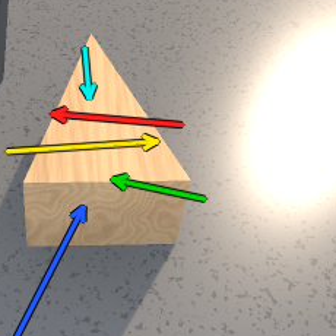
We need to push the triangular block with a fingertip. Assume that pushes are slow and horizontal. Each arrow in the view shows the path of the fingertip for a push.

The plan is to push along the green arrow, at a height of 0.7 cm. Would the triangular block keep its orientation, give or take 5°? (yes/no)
no
